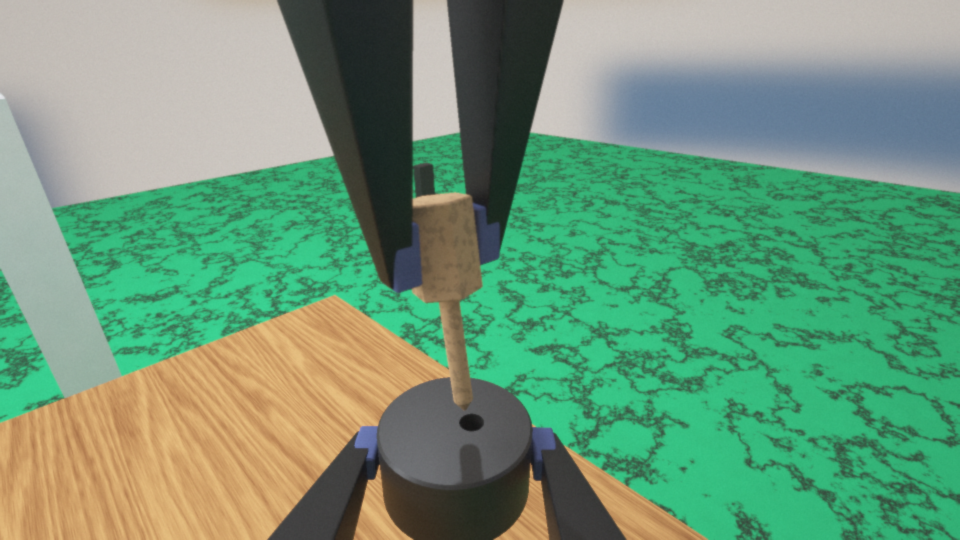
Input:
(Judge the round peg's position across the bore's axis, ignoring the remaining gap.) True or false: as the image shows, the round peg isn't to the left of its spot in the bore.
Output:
False

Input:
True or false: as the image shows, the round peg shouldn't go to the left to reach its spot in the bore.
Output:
True

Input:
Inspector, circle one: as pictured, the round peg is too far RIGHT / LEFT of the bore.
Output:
Left

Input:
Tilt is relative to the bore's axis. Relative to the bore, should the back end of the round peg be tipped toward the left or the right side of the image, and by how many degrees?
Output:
Toward the right side, 6.8 degrees

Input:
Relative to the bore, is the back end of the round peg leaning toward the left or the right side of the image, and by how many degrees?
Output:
Toward the left side, 6.8 degrees

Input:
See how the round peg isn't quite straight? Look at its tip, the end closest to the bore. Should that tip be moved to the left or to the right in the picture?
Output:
Left

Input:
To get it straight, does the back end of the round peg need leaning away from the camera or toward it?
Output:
Toward the camera

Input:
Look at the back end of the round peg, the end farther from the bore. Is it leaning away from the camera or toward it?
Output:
Away

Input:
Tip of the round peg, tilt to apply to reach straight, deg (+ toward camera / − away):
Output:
-8.5°

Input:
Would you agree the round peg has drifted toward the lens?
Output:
Yes
